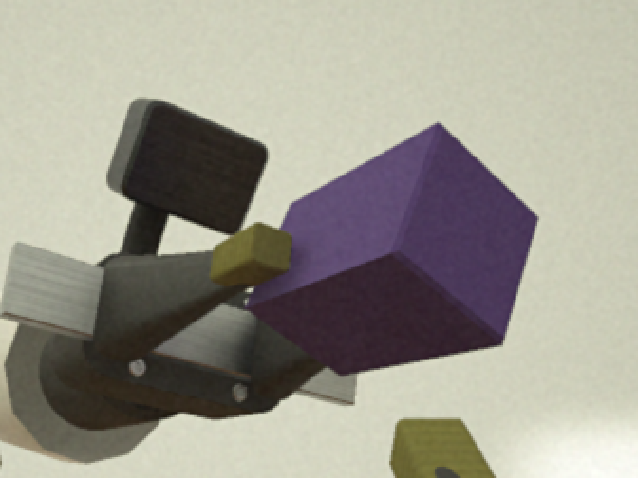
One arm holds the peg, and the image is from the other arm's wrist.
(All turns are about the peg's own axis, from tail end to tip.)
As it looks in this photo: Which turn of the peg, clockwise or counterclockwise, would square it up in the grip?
Counterclockwise

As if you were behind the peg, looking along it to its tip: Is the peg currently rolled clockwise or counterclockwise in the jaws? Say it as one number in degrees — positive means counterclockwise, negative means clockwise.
17
